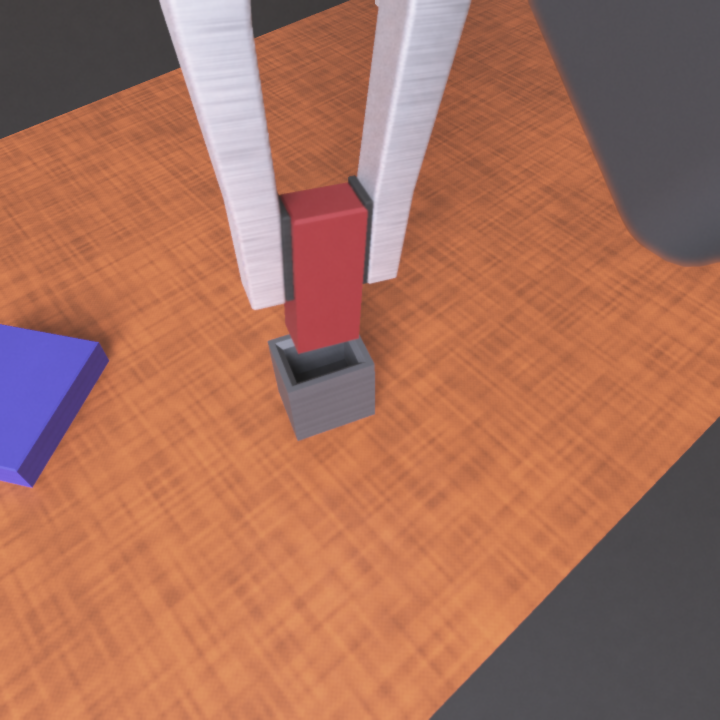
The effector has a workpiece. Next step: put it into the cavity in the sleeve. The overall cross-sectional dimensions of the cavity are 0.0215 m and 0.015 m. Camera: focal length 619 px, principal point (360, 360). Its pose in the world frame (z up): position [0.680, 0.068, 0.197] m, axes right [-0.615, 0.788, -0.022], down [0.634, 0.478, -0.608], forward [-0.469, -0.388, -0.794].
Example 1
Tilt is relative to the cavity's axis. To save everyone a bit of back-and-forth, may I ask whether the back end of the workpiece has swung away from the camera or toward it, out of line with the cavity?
Away
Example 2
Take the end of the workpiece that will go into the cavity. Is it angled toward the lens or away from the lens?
Toward the lens
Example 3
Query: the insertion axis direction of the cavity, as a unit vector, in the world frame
[0.00, 0.00, -1.00]
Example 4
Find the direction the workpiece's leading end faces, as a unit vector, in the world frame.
[0.09, -0.02, -1.00]
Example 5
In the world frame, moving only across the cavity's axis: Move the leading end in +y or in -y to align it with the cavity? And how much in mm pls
1 mm -y
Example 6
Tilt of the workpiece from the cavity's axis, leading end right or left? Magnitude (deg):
5 degrees left
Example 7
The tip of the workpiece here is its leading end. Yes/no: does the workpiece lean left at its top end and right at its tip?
no
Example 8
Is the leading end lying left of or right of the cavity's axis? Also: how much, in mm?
1 mm right
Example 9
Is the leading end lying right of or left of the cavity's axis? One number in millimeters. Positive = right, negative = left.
+1
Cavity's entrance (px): (320, 352)
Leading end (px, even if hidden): (321, 333)
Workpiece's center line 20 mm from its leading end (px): (322, 286)
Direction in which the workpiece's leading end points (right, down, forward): [-0.05, 0.66, 0.75]
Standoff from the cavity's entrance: 10 mm
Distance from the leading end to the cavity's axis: 1 mm
